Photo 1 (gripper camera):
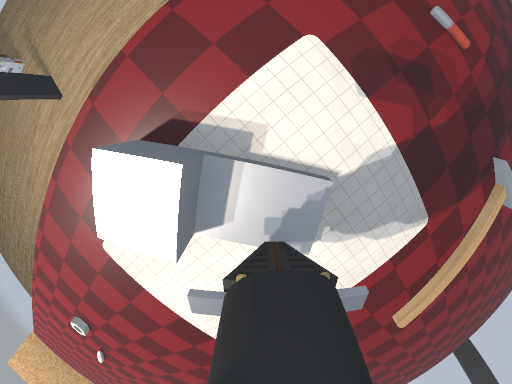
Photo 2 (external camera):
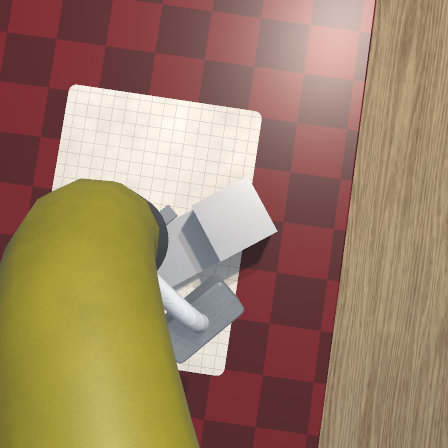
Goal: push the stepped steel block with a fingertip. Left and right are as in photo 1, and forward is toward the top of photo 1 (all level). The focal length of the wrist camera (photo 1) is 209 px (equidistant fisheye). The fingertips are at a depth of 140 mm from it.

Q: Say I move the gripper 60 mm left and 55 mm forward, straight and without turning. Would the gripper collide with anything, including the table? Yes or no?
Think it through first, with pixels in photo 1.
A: Path of the gripper's tip: [274, 244] to [181, 165]
Height above the table: 20 mm to 20 mm
After 44 mm, a finger hits the stepped steel block at [177, 208].
Answer: Yes

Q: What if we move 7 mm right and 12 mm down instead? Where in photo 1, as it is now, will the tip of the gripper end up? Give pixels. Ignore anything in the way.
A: [283, 235]
